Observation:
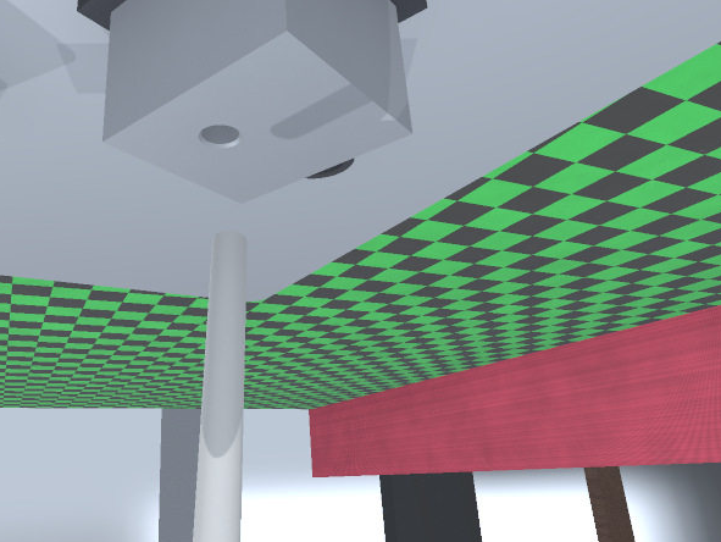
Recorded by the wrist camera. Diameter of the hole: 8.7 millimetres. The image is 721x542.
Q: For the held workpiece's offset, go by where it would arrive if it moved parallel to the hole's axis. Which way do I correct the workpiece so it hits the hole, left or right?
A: left

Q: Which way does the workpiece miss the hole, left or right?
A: right

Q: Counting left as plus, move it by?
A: 1.9 mm

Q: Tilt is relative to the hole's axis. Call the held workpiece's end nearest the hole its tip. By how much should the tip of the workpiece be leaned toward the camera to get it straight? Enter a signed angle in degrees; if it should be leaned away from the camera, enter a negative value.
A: 16°

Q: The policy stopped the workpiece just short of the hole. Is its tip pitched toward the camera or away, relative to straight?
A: Its tip is pitched away from the camera.

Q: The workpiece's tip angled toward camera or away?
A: away

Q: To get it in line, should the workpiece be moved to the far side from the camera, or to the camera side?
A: To the camera side, 2.9 mm.

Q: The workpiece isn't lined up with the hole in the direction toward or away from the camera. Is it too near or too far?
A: Too far

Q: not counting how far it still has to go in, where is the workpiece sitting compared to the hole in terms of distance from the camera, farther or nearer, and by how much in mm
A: farther, 2.9 mm

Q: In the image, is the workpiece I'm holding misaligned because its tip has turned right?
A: Yes

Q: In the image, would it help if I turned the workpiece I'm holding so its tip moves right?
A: No

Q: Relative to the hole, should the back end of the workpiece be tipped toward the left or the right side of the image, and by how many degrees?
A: Toward the right side, 3 degrees
